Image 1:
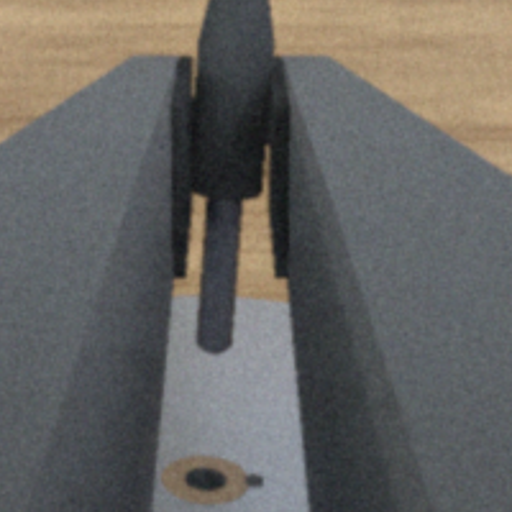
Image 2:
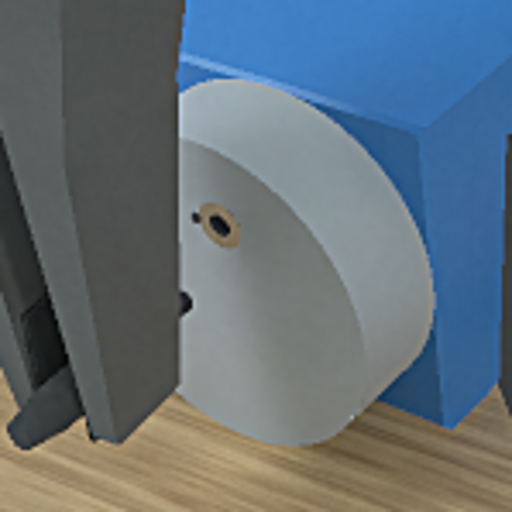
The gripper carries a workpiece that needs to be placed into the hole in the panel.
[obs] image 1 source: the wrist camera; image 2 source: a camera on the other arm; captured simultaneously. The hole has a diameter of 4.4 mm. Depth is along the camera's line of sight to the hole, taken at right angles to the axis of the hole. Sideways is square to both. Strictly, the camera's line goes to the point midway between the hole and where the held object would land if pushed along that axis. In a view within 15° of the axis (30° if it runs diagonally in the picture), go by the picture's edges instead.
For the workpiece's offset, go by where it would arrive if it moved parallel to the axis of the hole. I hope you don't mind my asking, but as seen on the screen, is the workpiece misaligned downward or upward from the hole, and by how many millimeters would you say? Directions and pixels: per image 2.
Downward, 5.8 mm

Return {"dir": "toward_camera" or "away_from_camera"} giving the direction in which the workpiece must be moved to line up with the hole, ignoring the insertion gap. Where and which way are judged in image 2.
{"dir": "toward_camera"}

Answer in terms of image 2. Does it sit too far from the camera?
Yes.
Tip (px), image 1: (213,348)
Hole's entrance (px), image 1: (205,479)
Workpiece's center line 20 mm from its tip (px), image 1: (226,170)
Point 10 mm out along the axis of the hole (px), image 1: (212,390)
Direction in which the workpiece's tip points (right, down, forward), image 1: [-0.07, 0.97, 0.22]
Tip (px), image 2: (185,298)
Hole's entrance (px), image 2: (219,225)
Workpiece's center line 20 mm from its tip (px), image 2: (106,363)
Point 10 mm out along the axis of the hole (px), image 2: (181,256)
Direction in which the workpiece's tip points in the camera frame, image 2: [0.63, -0.49, 0.60]
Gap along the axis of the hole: 10.7 mm
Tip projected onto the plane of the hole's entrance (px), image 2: (226,264)
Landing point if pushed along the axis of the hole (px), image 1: (206,438)

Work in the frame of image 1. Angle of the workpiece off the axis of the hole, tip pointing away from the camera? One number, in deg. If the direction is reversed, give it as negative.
0
